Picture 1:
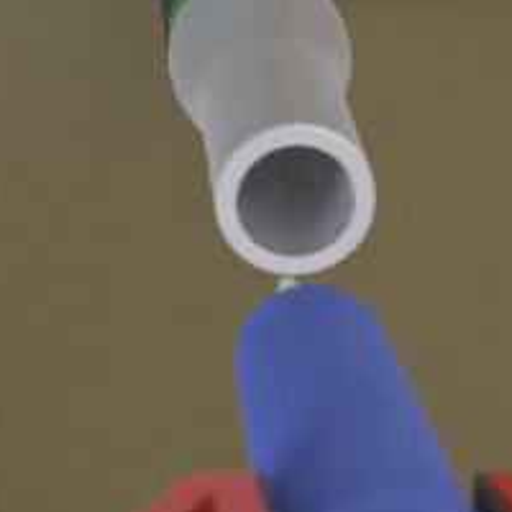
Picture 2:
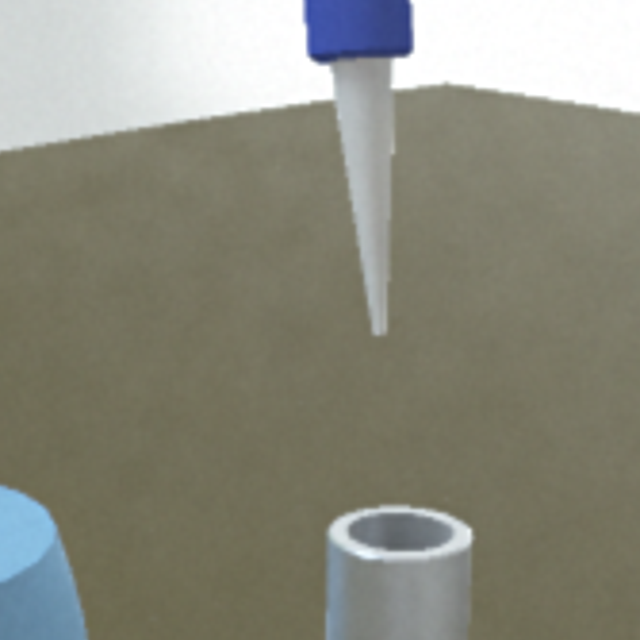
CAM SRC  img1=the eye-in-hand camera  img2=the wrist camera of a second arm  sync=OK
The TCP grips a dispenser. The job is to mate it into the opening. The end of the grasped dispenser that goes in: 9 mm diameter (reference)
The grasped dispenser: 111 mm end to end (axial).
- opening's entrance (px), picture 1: [295, 201]
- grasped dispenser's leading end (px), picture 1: [287, 284]
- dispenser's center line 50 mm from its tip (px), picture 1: [320, 387]
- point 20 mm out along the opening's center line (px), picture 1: [311, 262]
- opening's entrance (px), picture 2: [400, 531]
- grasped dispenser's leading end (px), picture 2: [379, 334]
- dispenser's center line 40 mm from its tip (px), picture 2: [360, 40]
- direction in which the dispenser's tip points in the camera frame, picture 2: [0.07, 0.98, 0.16]
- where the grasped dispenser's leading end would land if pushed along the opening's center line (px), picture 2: [374, 531]
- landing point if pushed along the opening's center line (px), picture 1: [267, 195]
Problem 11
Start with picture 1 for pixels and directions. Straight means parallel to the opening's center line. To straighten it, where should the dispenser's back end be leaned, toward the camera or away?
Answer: It should be leaned away from the camera.
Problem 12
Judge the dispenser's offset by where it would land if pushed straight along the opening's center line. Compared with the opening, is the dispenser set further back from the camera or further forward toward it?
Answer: Further forward
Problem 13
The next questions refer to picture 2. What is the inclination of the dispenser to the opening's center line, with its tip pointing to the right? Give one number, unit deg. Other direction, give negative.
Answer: 5
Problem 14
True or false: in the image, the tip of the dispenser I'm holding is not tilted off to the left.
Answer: True
